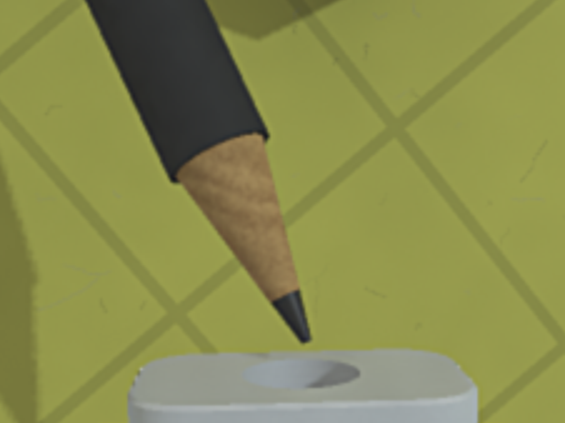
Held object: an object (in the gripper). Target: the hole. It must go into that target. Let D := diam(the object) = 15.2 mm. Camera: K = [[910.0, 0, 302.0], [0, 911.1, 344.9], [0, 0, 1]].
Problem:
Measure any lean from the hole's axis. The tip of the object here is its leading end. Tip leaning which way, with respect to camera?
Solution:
Toward the camera.

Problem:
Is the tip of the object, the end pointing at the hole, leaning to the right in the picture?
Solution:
Yes

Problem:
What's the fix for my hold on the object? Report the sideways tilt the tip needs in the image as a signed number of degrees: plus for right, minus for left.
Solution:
-24.5°

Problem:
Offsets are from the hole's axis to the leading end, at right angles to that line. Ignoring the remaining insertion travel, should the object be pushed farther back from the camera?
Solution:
No.

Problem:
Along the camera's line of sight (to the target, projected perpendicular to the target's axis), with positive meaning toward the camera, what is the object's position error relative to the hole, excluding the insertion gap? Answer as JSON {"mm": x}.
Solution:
{"mm": -4.5}

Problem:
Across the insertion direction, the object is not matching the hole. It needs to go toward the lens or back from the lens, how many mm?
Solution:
Toward the lens, 4.5 mm.

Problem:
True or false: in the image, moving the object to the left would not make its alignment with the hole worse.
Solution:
True

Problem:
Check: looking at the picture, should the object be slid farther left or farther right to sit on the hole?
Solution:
Farther left
